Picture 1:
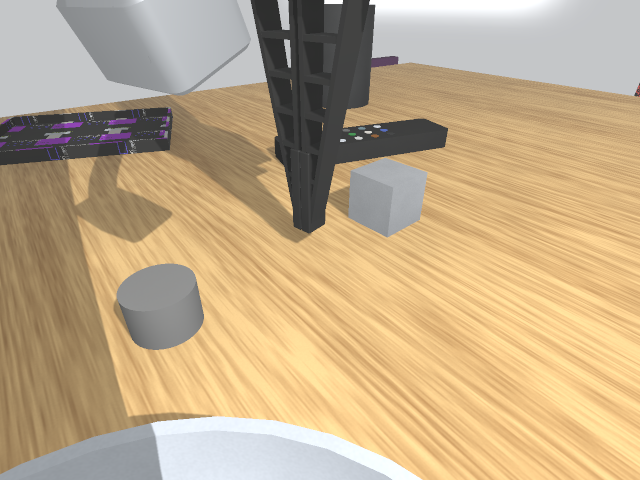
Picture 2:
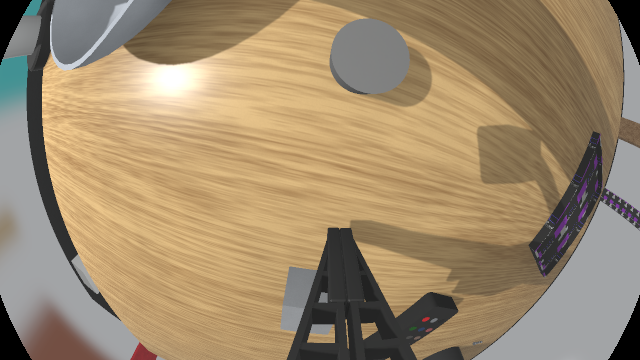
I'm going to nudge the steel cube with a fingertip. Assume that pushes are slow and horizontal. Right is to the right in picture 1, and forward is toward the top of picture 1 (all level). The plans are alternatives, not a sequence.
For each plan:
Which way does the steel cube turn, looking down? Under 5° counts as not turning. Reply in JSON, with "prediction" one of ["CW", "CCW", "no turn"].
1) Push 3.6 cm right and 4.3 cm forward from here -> {"prediction": "CW"}
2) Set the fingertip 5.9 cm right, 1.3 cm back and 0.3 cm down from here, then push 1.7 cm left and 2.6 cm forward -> {"prediction": "CW"}
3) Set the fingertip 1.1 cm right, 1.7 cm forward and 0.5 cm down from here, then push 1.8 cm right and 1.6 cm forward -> {"prediction": "CW"}
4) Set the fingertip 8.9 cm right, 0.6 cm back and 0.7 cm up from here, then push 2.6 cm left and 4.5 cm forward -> {"prediction": "CCW"}
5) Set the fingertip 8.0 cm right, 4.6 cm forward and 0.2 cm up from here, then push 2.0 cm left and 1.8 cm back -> {"prediction": "CW"}
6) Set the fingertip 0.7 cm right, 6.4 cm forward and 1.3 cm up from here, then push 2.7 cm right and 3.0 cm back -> {"prediction": "CCW"}
